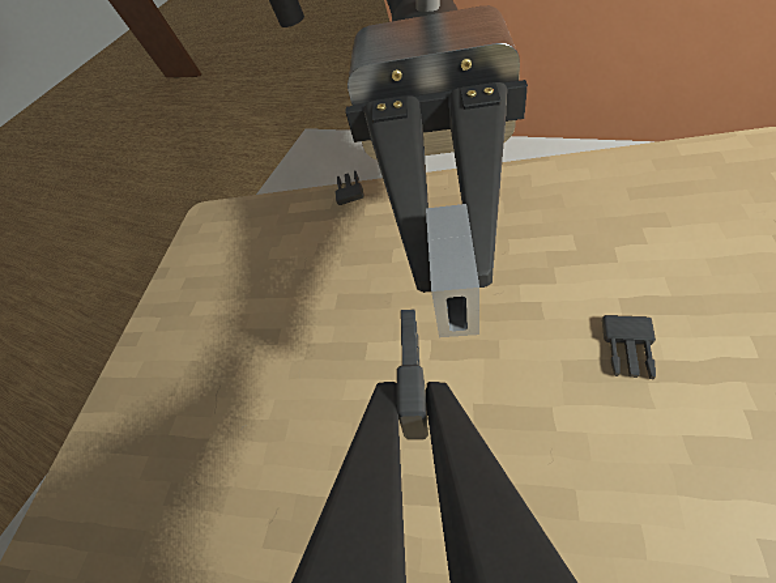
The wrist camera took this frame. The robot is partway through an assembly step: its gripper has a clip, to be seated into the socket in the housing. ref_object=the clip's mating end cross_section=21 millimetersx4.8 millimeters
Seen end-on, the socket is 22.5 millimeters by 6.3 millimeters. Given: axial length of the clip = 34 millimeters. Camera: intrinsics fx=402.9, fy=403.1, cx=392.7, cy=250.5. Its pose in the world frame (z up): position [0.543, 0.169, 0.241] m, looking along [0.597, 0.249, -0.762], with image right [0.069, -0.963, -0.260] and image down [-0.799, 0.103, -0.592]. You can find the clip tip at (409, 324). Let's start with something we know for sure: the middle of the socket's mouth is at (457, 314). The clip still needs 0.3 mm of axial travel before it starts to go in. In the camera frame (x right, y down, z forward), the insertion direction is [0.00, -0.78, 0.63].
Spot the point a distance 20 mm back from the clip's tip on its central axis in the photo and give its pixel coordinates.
(412, 380)
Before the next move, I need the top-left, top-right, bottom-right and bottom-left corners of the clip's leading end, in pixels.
(400, 310), (414, 309), (418, 336), (405, 337)
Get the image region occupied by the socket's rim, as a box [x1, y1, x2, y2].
[446, 296, 467, 331]
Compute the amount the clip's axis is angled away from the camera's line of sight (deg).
61
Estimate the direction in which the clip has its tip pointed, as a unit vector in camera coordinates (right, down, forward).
[-0.01, -0.77, 0.64]
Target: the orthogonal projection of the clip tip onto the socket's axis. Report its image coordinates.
(457, 315)
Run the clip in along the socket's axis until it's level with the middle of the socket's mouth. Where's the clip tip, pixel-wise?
(409, 323)
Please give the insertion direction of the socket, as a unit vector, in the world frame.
[1.00, 0.07, -0.02]
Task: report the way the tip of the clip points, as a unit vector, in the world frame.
[1.00, 0.09, -0.03]
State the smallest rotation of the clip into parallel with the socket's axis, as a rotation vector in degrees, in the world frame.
[0, 0, -1]
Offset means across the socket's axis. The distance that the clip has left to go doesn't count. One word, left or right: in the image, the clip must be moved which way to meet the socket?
right
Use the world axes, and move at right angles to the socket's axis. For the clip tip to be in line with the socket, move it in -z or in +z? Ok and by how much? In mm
2 mm +z
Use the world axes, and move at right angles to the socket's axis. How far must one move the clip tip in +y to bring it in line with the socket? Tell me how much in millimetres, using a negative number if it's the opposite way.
-17
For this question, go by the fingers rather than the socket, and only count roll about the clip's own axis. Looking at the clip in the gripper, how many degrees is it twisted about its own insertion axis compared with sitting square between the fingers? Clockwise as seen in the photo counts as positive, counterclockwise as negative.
-7°
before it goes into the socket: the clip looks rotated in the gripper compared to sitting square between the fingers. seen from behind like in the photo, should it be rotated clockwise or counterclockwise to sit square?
clockwise
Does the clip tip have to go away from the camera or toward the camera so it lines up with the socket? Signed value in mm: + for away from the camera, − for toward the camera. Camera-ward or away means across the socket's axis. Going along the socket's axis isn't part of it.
-4
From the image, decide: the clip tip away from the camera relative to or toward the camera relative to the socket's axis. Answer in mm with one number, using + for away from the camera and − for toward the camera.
+4
